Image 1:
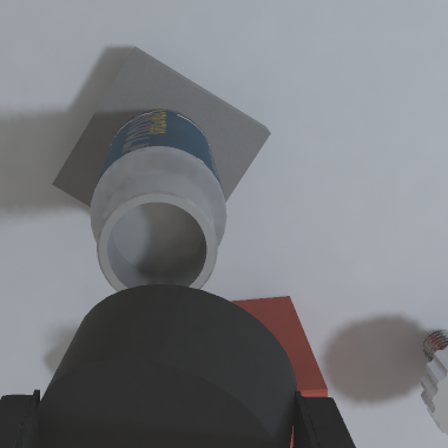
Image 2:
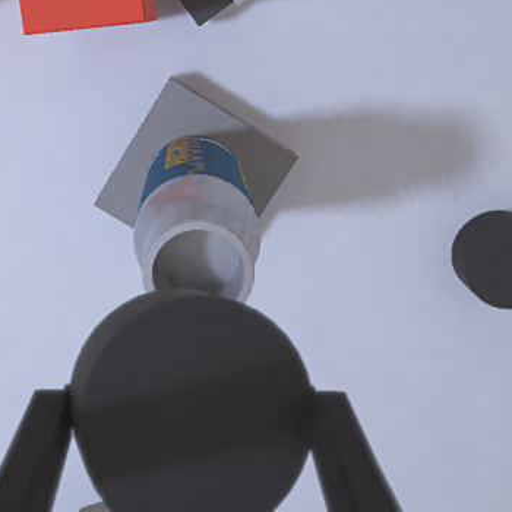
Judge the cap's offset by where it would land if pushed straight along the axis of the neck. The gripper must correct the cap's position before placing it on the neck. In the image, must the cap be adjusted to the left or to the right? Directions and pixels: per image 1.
To the left

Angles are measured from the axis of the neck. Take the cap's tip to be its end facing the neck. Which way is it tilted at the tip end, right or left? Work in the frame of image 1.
right

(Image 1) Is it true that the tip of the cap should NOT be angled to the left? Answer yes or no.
no

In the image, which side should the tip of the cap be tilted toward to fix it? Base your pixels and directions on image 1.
Left

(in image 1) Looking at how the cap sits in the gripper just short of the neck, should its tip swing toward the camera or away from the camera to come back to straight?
Its tip should swing 17° away from the camera.

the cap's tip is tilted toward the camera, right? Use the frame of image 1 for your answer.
yes
